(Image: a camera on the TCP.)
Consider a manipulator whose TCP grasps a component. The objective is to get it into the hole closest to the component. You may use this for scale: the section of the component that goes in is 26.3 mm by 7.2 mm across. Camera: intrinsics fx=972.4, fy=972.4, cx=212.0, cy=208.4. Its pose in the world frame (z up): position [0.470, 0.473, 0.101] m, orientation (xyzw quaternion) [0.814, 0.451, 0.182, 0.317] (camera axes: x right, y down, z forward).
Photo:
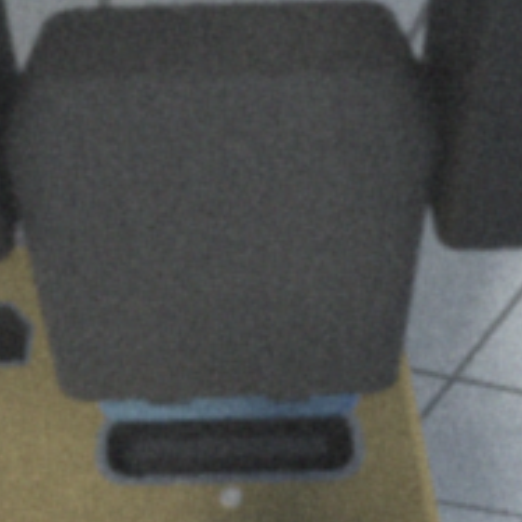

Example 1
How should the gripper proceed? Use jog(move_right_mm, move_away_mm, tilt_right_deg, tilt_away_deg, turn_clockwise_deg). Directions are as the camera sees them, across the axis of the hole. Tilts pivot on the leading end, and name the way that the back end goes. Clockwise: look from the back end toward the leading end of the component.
jog(0.0, 0.3, 0, 0, 0)

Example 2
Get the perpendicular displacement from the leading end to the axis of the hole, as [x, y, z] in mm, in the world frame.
[0.0, 0.0, -0.3]

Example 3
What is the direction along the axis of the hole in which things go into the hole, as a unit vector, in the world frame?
[0.86, -0.50, 0.00]

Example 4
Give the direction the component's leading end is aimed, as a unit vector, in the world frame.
[0.86, -0.50, 0.00]
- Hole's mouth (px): x=229, y=442
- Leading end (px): x=228, y=389
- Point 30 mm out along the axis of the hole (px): x=223, y=249
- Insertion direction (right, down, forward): [0.03, 0.73, 0.68]
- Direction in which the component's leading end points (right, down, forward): [0.03, 0.73, 0.68]
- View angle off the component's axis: 37°
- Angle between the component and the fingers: 0°
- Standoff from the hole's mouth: 10.0 mm
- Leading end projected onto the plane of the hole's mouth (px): x=230, y=445
